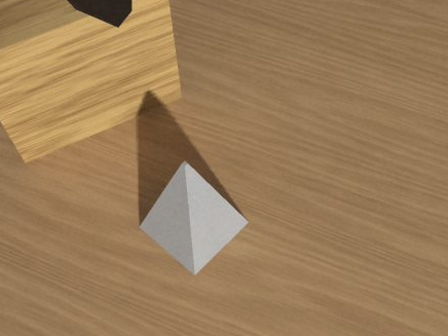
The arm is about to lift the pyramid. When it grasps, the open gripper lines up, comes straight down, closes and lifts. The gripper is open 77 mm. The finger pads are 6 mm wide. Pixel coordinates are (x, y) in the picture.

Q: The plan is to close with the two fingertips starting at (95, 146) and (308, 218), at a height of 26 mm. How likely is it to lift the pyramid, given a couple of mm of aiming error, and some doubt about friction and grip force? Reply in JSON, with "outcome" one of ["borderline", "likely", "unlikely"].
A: {"outcome": "borderline"}
